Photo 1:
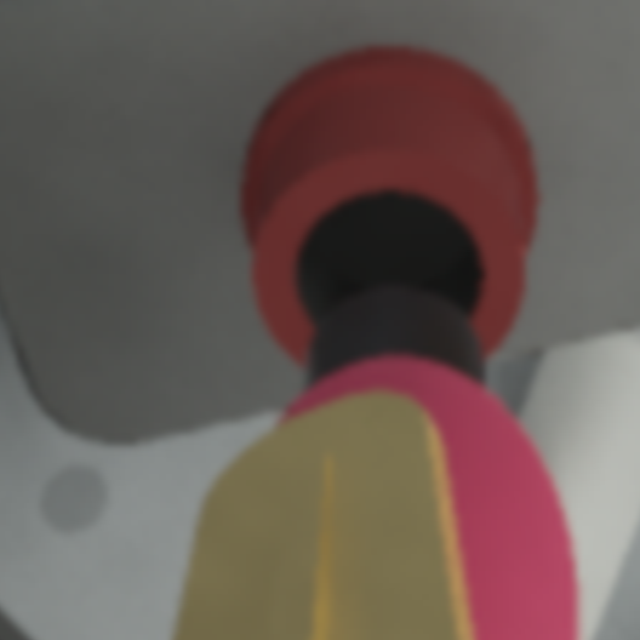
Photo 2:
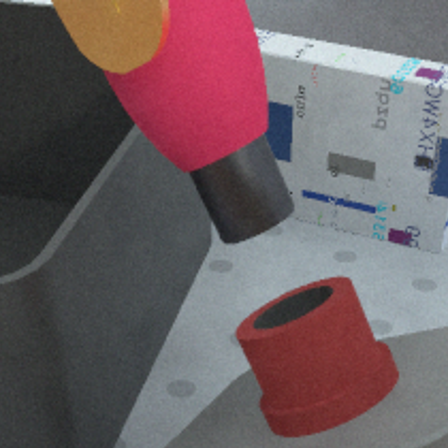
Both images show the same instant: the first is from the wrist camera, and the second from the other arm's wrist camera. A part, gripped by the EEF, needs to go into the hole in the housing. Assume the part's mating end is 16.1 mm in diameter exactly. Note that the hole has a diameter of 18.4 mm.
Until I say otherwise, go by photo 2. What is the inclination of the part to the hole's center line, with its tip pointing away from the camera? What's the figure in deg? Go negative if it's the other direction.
1

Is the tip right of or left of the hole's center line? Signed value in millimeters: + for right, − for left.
0
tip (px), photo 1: (394, 360)
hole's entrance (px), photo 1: (389, 276)
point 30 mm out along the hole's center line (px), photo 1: (388, 429)
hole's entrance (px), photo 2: (292, 307)
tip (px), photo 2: (259, 225)
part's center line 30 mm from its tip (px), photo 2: (190, 73)
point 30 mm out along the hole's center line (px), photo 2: (230, 167)
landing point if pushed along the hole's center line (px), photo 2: (295, 306)
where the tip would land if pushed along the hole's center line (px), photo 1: (394, 273)

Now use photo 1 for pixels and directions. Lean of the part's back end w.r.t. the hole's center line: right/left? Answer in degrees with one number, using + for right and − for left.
0

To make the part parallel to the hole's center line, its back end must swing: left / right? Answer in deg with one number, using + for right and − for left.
0
